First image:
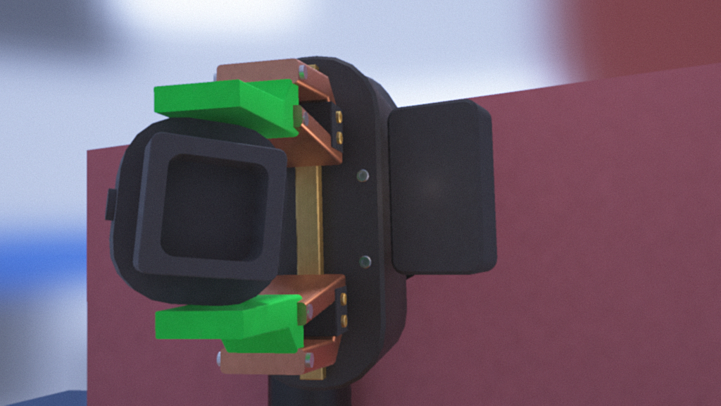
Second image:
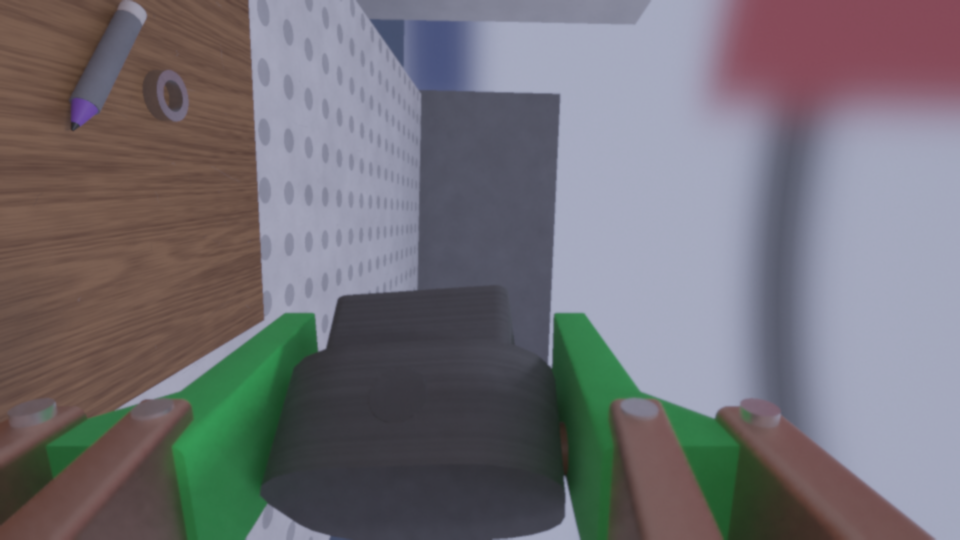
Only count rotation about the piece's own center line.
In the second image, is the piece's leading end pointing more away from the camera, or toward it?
away

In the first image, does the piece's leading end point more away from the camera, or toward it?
toward

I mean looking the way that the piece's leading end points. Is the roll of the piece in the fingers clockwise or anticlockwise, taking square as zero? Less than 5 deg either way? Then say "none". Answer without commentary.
anticlockwise
